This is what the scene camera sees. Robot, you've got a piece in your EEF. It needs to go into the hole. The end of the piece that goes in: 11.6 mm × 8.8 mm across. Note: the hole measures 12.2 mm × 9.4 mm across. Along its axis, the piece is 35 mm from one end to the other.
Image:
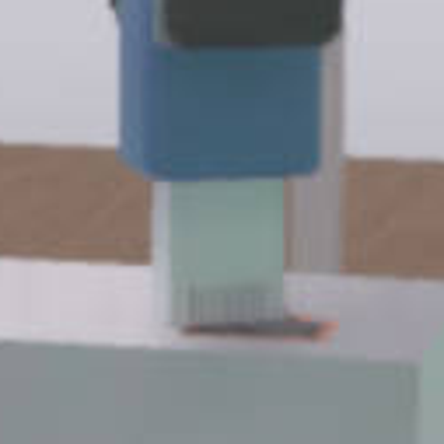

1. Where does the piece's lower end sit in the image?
(217, 317)
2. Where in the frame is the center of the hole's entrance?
(261, 328)
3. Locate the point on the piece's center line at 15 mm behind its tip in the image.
(219, 167)
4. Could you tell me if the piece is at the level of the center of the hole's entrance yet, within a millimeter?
yes
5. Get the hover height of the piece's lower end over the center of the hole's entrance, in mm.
0
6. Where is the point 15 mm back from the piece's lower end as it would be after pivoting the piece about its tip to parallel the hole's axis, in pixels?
(219, 167)
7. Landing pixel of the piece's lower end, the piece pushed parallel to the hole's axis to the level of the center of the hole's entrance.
(217, 319)
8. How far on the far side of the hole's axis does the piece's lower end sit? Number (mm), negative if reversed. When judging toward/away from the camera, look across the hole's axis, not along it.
4
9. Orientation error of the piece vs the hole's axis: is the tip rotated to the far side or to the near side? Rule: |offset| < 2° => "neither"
neither
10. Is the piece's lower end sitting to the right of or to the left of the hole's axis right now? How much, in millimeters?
4 mm left
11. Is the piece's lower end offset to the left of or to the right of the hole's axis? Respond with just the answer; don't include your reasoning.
left
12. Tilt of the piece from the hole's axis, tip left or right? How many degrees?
0.0°
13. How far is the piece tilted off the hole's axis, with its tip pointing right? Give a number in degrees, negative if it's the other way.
0.0
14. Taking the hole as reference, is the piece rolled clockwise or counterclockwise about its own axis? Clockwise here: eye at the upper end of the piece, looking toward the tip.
counterclockwise
